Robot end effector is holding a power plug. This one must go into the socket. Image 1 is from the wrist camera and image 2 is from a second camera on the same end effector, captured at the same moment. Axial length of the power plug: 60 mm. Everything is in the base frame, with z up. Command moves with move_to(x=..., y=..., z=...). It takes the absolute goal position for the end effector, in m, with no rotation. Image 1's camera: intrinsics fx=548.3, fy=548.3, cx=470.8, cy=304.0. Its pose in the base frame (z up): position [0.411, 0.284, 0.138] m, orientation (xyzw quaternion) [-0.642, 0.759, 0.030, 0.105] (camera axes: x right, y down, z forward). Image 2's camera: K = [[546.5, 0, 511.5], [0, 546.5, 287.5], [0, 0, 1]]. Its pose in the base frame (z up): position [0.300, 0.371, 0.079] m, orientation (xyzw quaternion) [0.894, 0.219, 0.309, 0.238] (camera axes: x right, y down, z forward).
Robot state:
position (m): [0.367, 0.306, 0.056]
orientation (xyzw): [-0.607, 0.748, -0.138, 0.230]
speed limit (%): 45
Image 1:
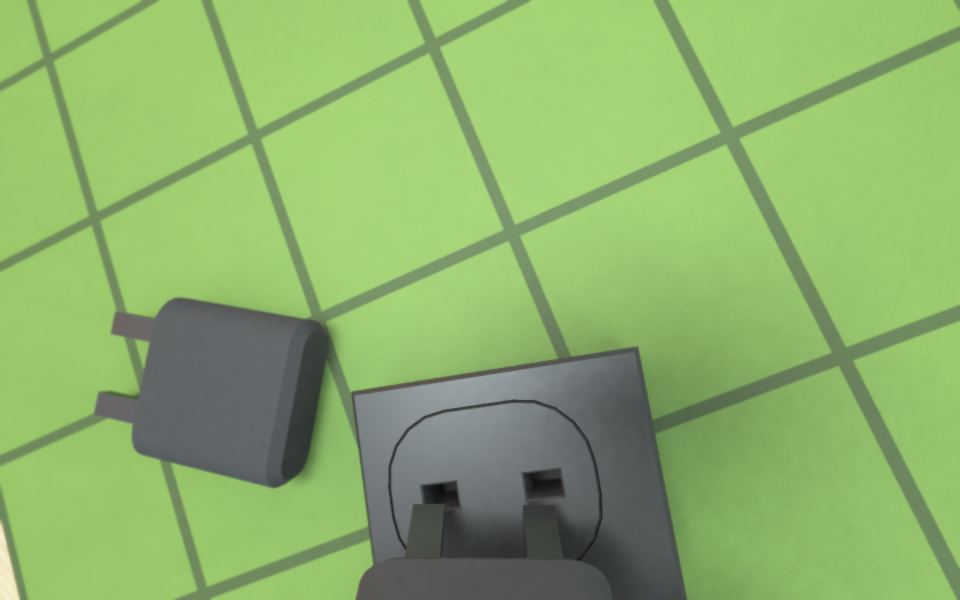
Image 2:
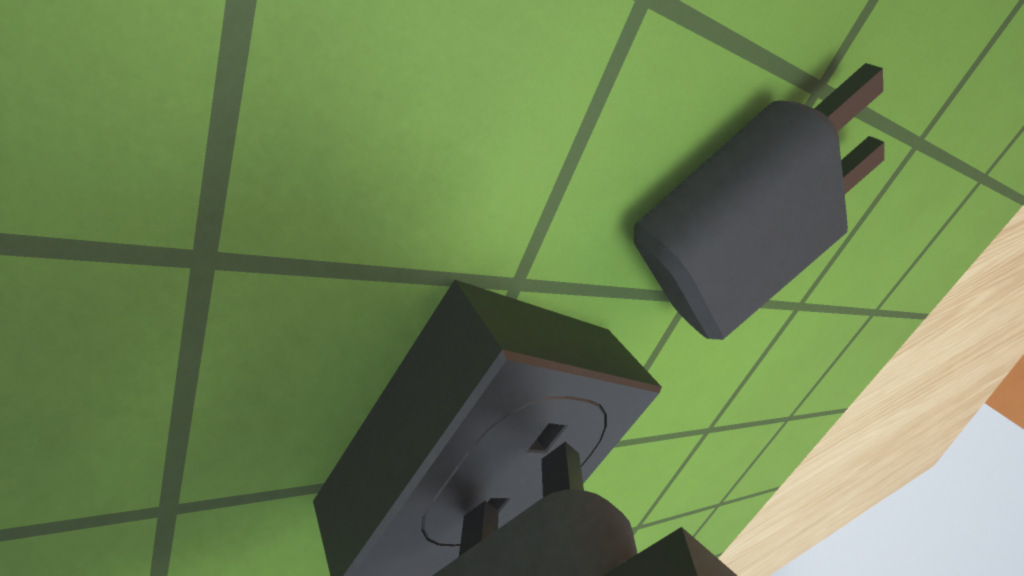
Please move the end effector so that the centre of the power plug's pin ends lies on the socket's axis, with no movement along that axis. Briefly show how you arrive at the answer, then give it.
Now at [0.367, 0.306, 0.056]
Move by [0.003, -0.001, 0.000]
x: 0.367 + 0.003 = 0.370
y: 0.306 - 0.001 = 0.305
z: 0.056 + 0.000 = 0.056
So: move_to(x=0.370, y=0.305, z=0.056)
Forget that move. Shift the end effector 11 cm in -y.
move_to(x=0.367, y=0.196, z=0.056)
